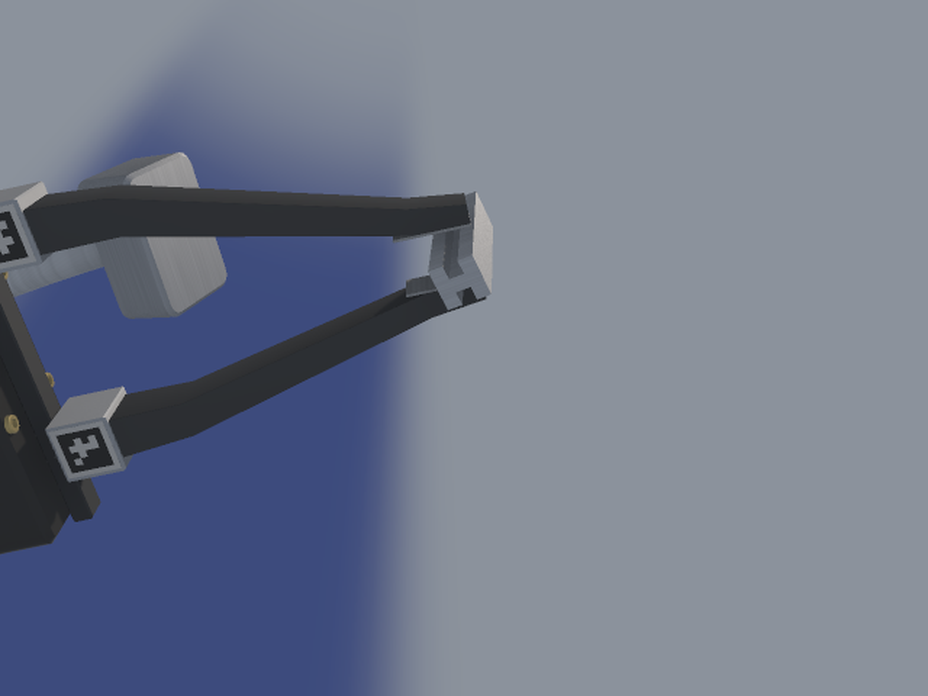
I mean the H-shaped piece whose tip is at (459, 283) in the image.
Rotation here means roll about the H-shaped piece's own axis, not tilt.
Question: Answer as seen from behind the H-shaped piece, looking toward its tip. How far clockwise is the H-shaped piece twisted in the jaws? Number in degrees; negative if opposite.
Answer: 12
